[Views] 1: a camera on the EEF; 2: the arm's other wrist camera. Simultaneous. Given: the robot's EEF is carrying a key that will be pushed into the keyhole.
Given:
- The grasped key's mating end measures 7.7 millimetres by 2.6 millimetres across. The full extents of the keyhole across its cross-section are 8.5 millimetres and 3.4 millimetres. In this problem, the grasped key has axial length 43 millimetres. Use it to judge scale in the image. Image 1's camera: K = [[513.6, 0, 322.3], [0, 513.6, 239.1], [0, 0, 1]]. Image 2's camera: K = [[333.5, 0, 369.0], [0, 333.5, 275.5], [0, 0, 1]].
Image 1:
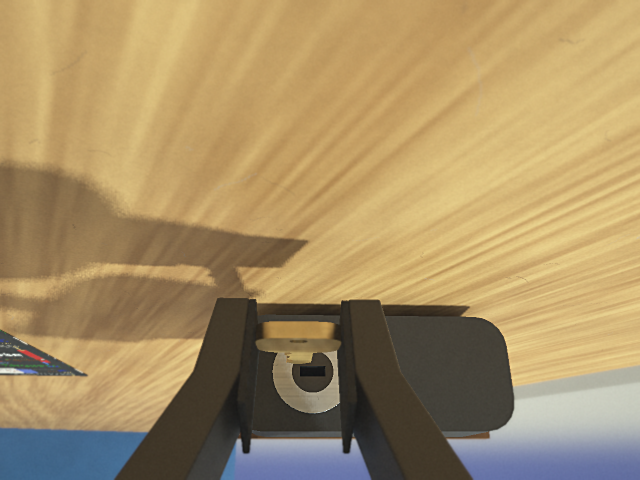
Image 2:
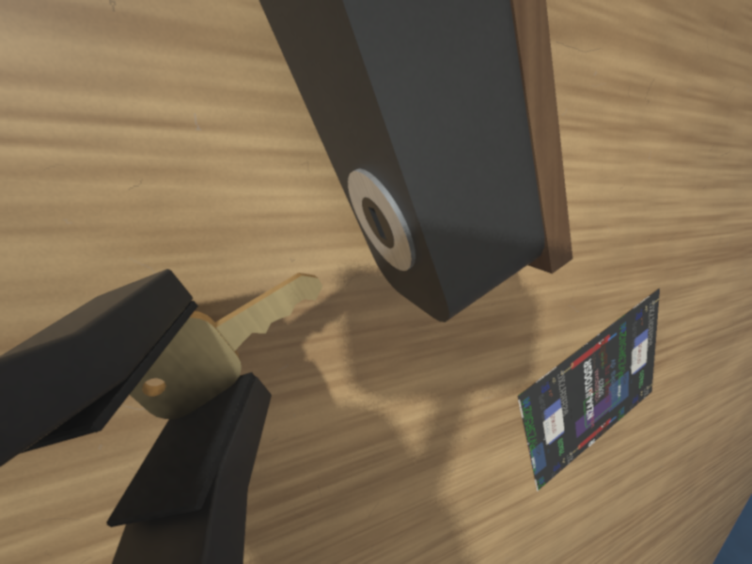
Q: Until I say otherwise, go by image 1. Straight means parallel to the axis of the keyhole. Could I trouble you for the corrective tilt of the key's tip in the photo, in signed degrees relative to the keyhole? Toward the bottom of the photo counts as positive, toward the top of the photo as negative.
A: +3°
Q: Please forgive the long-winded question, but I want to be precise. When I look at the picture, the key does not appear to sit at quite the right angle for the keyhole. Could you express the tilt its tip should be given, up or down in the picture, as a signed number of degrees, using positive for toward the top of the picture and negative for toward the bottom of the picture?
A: -3°
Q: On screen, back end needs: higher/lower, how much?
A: Higher, 3°
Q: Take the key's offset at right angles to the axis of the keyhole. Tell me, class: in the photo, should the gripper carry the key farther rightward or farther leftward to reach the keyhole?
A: It should carry it farther rightward.
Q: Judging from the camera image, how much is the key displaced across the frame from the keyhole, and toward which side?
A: 5 mm toward the left
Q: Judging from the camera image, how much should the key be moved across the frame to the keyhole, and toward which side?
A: 5 mm toward the right
